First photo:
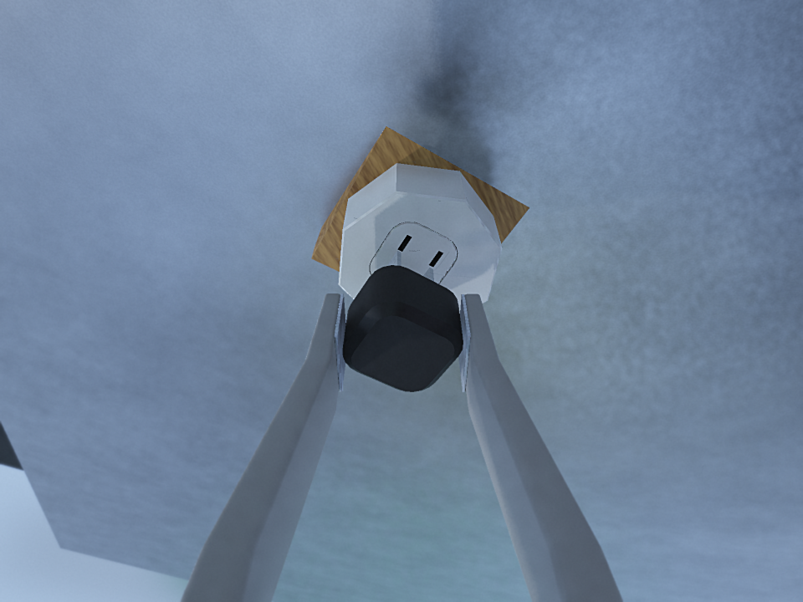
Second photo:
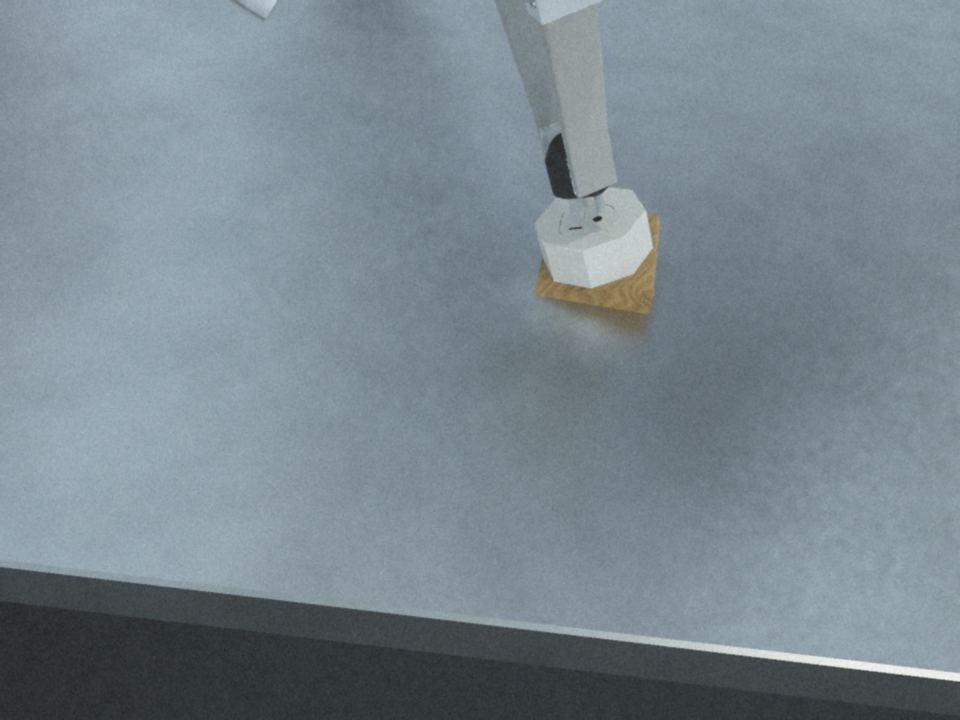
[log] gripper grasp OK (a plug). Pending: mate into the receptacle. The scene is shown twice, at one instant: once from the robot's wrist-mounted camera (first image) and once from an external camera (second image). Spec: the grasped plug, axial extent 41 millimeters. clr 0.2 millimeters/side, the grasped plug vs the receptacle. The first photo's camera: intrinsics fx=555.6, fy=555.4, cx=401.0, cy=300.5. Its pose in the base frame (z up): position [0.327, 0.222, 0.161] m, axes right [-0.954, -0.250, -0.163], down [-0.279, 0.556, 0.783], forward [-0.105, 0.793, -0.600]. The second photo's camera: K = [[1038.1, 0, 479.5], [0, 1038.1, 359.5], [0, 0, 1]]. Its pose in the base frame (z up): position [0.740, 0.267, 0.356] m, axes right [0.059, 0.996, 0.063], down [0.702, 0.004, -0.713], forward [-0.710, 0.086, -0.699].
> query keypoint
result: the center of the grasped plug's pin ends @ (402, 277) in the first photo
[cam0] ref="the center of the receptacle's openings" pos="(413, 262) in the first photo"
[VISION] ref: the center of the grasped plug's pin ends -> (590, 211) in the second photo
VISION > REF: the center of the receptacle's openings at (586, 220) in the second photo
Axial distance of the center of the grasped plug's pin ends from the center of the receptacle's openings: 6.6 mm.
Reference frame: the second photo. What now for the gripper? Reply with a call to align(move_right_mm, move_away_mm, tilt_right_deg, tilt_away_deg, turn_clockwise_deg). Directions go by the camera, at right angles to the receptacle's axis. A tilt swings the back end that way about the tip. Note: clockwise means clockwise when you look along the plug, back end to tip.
align(-2.8, 2.9, 0, 0, -1)
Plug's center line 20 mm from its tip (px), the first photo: (402, 312)
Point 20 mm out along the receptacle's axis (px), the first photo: (413, 295)
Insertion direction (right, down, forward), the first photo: [0.00, -0.59, 0.81]
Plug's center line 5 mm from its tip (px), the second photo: (588, 203)
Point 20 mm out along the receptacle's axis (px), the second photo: (578, 188)
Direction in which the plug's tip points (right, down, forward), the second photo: [0.26, 0.73, 0.63]
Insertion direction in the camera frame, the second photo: [0.26, 0.73, 0.63]
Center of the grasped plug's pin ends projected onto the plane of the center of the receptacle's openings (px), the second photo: (592, 221)
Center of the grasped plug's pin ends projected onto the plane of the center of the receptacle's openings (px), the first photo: (402, 266)
